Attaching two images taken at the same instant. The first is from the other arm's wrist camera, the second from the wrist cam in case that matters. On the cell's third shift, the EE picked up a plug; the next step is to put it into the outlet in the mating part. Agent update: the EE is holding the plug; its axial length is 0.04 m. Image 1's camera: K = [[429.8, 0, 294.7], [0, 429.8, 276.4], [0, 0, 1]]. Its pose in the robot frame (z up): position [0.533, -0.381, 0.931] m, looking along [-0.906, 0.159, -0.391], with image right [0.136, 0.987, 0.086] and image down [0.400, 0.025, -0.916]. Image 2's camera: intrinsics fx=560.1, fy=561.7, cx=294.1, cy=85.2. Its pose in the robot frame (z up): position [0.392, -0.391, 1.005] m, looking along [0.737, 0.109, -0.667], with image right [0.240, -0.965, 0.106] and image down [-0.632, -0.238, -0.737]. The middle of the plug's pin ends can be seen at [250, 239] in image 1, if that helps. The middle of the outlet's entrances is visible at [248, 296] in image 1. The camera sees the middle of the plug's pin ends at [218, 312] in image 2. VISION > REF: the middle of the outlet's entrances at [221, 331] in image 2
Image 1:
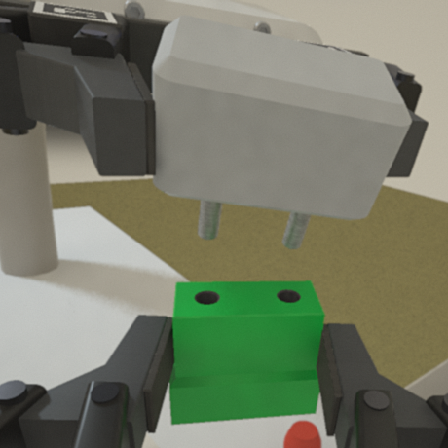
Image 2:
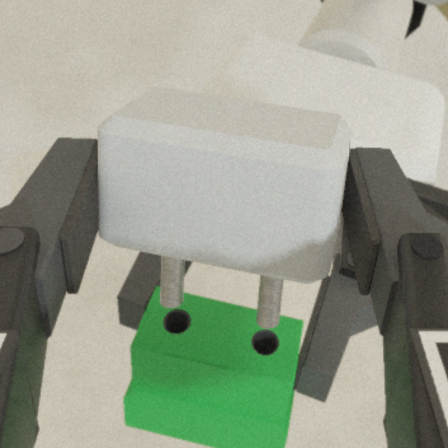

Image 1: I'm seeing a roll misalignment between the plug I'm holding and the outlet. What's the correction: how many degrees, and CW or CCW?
3° CCW

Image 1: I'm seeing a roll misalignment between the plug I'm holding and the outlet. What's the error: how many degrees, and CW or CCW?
3° CW

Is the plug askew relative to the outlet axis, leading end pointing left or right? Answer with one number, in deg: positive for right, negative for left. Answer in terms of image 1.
-7

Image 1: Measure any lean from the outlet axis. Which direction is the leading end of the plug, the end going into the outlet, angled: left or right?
left

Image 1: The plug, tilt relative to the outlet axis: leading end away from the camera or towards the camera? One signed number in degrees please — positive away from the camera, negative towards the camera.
17

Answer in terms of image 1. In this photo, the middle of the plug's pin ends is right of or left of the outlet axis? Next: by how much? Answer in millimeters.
0 mm

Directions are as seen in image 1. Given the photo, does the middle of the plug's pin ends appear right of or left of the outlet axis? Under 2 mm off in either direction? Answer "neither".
neither

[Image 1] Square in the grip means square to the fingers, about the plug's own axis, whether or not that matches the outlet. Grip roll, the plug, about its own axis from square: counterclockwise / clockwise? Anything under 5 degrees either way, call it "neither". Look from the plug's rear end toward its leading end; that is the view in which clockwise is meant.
clockwise

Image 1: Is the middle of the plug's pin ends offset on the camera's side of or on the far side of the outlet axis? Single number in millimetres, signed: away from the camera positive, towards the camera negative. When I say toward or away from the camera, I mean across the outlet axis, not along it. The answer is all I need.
4

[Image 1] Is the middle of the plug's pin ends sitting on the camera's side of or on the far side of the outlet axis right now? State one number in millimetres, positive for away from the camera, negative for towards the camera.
4

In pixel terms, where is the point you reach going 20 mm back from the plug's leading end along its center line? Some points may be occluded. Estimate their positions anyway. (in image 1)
[267, 164]

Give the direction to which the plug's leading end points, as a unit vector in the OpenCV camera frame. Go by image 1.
[-0.24, 0.66, 0.71]

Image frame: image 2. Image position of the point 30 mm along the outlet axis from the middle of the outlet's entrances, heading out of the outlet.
[231, 236]

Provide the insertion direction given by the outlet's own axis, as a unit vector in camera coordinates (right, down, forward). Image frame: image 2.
[-0.14, 0.81, 0.56]

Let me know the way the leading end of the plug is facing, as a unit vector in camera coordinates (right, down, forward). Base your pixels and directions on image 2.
[-0.10, 0.95, 0.29]

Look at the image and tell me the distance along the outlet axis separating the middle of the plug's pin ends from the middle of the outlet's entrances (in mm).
13

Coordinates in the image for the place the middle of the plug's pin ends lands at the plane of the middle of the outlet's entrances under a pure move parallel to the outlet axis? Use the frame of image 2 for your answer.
[215, 349]

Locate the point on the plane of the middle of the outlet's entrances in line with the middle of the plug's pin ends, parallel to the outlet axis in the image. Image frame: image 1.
[247, 287]
